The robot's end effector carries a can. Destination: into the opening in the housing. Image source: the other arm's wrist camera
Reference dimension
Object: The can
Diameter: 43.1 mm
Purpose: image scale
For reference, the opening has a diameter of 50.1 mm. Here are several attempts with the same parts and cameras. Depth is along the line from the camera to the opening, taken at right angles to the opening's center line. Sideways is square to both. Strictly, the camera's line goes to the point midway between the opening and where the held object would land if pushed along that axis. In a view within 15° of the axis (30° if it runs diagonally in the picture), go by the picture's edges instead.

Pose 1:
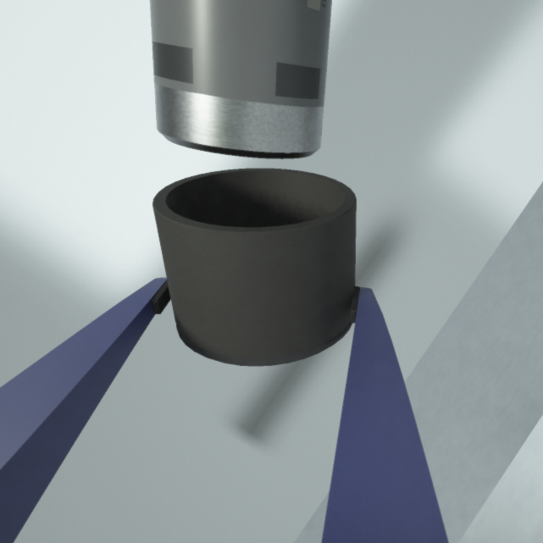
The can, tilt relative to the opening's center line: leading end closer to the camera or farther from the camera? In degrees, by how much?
closer, 4°
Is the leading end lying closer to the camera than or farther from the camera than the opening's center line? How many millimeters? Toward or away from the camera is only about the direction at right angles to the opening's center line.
farther, 2 mm
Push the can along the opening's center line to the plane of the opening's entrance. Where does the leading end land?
[247, 192]
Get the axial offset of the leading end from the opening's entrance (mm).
14 mm

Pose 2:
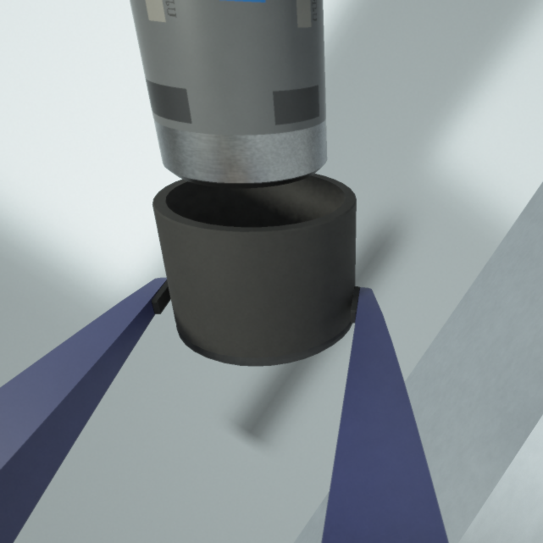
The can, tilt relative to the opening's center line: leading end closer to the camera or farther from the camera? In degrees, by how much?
farther, 1°
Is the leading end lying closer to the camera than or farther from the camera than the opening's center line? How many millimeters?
closer, 3 mm
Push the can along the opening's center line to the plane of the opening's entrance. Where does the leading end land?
[251, 198]
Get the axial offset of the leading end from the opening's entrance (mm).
10 mm

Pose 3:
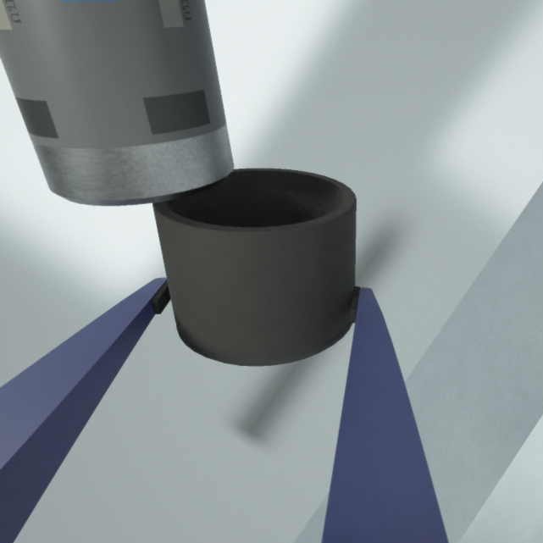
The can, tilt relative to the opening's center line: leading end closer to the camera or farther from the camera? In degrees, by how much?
closer, 2°
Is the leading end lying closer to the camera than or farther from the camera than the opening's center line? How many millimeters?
closer, 5 mm
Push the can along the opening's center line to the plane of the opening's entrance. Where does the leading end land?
[154, 206]
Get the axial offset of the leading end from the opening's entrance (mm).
7 mm
